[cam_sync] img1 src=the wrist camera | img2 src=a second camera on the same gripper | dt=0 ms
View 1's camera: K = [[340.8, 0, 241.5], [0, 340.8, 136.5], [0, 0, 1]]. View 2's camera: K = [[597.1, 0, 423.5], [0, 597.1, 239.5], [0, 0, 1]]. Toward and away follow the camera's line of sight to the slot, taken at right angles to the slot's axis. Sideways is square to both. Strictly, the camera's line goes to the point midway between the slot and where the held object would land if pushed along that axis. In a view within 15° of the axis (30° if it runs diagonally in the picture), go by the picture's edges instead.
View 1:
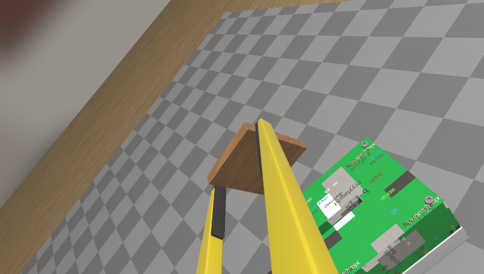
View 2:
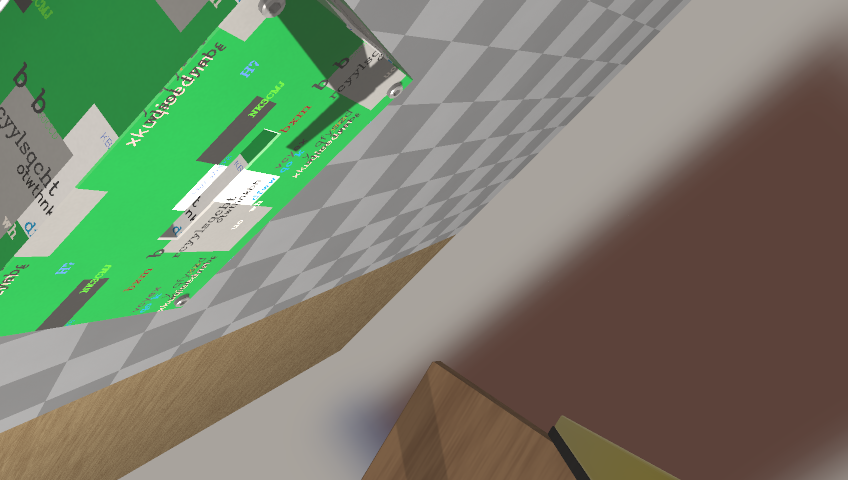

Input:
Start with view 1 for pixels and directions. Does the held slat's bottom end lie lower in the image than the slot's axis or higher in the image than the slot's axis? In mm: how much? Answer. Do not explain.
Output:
lower, 0.7 mm

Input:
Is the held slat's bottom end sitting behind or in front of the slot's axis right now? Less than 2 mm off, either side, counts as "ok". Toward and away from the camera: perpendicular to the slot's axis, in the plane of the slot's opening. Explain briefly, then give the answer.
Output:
View 1: leading end at (284, 169), slot at (337, 215)
View 2: leading end at (389, 436), slot at (218, 187)
Let g be the gap along the axis, d the offset away from view 1's camera, and s the offset downward in view 1
s ≈ 0.7 mm
In view 1 it looks 37.4 mm out along the axis: 0.58 g + 0.82 d = 37.4
In view 2 it looks 63.0 mm out along the axis: 0.9 g + 0.36 d - 0.25 s = 63.0
Solving: g = 72.4 mm, d = -5.6 mm
=> in front

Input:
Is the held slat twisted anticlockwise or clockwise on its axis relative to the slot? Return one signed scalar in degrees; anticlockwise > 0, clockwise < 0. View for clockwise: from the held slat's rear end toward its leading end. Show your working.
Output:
Across its leading end, its midline runs from (265, 191) to (304, 144)
Matched to the slot, that would run from (267, 195) to (302, 141)
So it's rolled about 8° clockwise
=> -8
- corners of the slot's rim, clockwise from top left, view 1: (314, 230), (356, 194), (362, 200), (319, 237)
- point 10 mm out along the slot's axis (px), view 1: (331, 209)
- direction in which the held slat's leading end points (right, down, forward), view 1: [0.81, 0.24, 0.54]
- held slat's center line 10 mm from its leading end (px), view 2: (427, 465)
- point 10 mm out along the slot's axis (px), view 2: (241, 217)
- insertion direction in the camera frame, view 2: [-0.62, -0.76, 0.19]
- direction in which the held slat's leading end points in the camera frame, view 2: [-0.81, -0.49, 0.32]
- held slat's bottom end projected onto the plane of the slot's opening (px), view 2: (203, 185)
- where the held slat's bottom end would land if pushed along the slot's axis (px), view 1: (342, 221)

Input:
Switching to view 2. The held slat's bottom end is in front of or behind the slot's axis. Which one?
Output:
in front
